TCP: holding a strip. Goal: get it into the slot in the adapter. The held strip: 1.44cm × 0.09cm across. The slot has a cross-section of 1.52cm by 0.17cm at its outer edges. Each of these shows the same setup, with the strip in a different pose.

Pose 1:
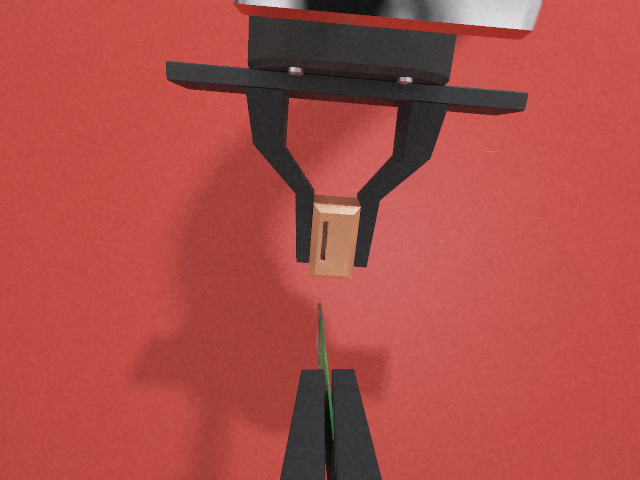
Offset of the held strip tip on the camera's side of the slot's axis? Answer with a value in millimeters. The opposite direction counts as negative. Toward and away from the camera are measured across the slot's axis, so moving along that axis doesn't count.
-16.5

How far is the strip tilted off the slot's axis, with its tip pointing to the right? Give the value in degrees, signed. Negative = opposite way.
-3

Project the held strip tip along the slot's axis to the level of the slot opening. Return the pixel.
(319,282)

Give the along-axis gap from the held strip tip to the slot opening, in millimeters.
27.9 mm

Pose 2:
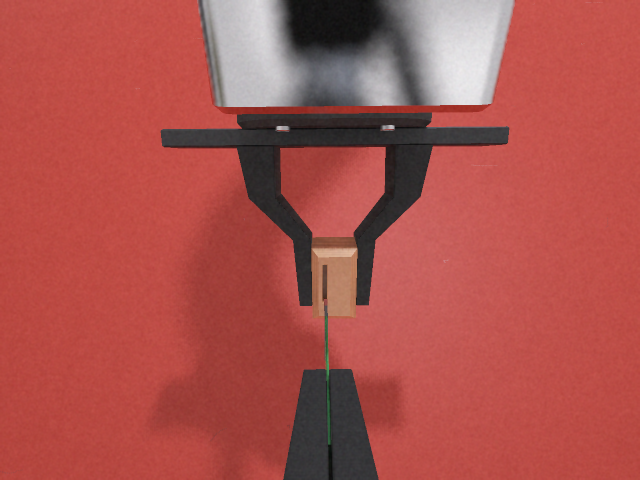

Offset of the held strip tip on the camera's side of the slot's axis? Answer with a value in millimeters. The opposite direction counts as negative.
0.0

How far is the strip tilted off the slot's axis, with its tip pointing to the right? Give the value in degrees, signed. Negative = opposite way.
0

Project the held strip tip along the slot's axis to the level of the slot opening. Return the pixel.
(324,284)

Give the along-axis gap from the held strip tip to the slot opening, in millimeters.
25.3 mm

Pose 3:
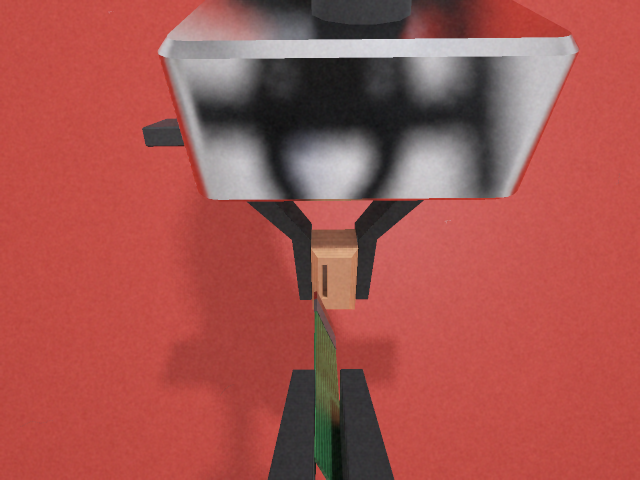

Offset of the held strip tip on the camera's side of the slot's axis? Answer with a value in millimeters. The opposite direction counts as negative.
8.1

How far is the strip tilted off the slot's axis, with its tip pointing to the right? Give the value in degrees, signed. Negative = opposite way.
-1

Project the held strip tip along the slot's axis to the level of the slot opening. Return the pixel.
(324,264)

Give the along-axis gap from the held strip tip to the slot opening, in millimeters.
24.0 mm

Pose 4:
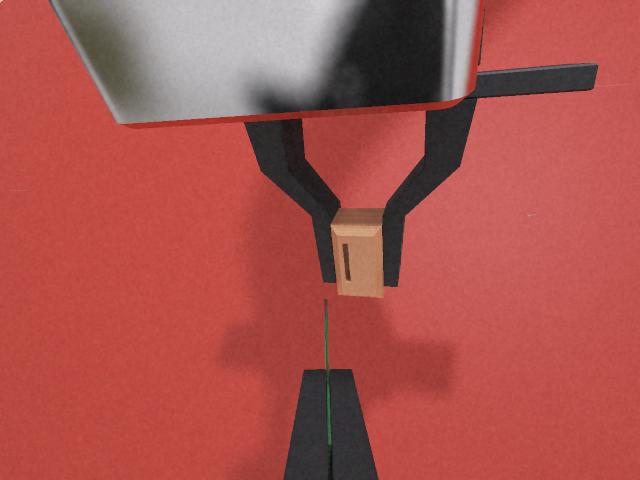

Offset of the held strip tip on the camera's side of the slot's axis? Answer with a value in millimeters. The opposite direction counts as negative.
-8.0

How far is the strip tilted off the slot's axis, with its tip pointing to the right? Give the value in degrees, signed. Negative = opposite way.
-11

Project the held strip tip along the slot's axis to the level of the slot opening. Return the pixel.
(339,280)

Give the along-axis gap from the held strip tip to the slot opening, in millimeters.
20.2 mm

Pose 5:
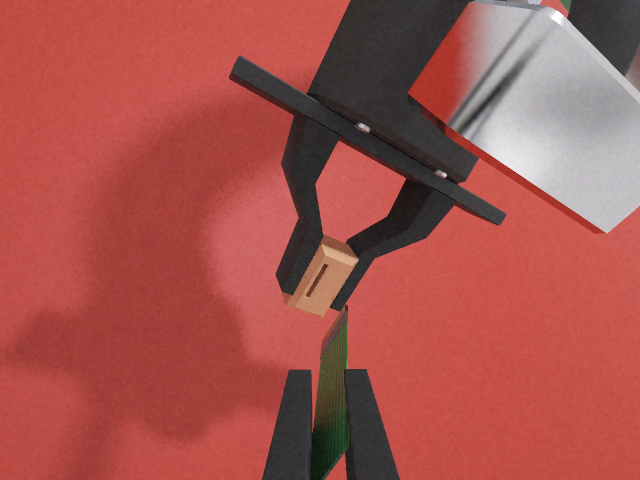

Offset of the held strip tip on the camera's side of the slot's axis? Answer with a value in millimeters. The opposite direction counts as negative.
1.7

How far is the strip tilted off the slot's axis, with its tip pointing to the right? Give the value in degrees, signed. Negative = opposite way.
13

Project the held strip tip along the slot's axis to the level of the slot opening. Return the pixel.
(315,277)

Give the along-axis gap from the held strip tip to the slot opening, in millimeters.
27.2 mm

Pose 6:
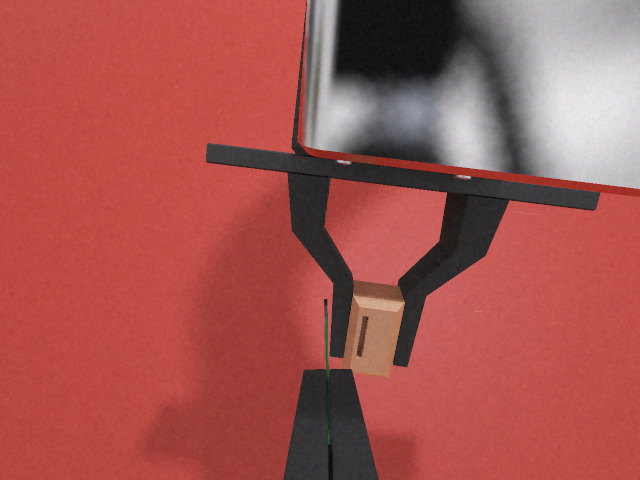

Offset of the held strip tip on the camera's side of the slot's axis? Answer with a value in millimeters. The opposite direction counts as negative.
9.7

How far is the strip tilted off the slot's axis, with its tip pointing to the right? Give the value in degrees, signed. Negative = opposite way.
-4

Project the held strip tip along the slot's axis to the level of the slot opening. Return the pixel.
(326,310)

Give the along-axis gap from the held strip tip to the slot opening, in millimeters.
6.5 mm

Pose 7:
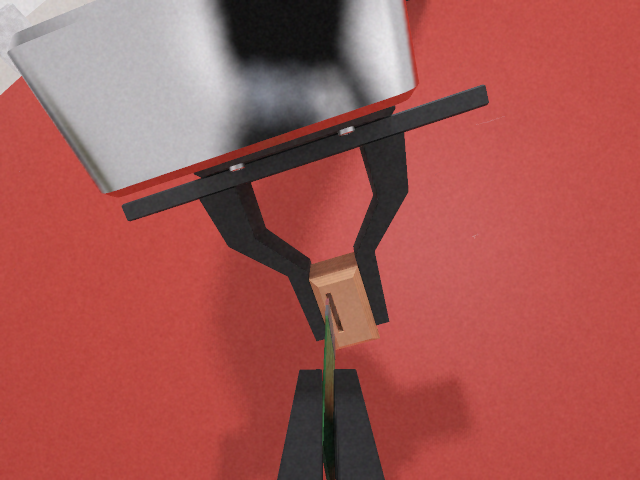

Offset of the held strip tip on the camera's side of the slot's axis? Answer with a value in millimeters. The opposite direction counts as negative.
4.4

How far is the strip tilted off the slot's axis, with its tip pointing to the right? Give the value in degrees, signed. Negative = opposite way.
1

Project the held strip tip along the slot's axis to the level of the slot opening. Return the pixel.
(330,301)

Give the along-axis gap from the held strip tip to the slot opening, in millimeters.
11.3 mm
